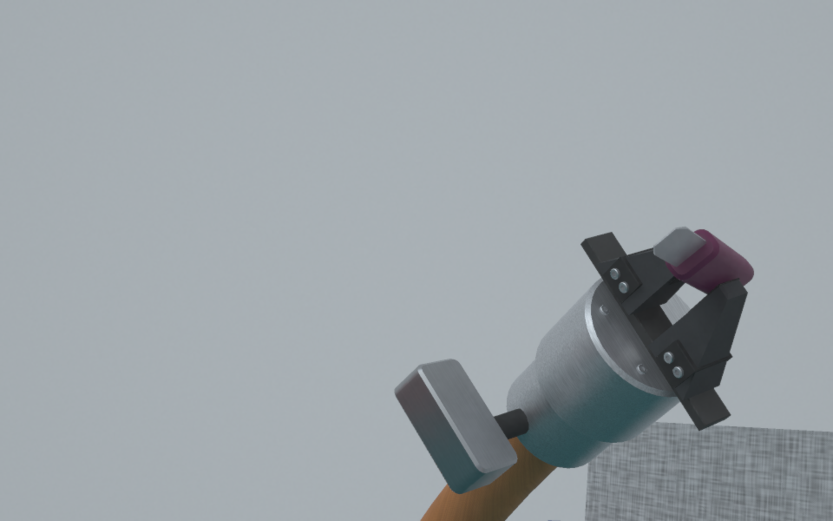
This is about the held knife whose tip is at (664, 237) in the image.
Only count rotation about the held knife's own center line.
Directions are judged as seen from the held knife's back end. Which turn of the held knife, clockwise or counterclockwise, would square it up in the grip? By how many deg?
Counterclockwise, 5 degrees
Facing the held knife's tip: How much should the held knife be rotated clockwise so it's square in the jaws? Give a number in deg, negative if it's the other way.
5
